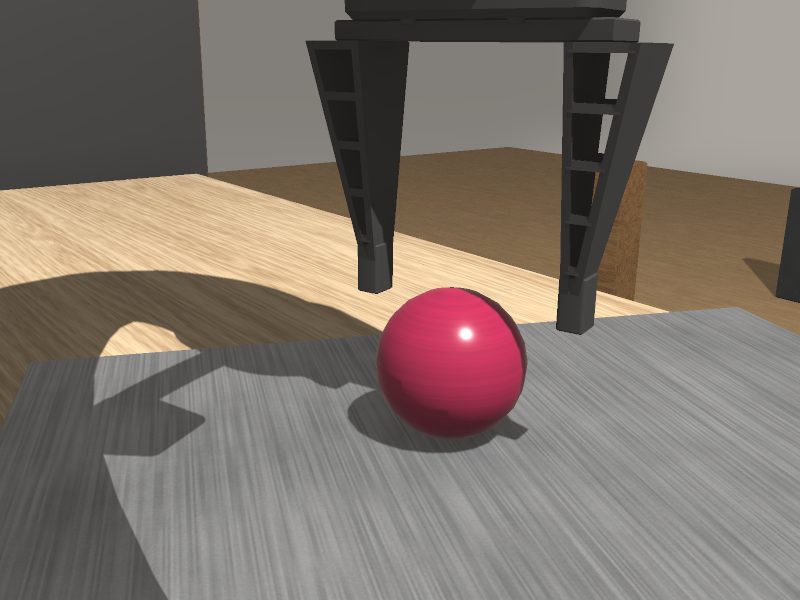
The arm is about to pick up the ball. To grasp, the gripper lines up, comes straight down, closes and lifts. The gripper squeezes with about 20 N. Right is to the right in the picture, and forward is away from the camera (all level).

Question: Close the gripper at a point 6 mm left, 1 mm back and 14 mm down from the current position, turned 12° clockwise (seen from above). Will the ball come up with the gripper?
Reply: Yes
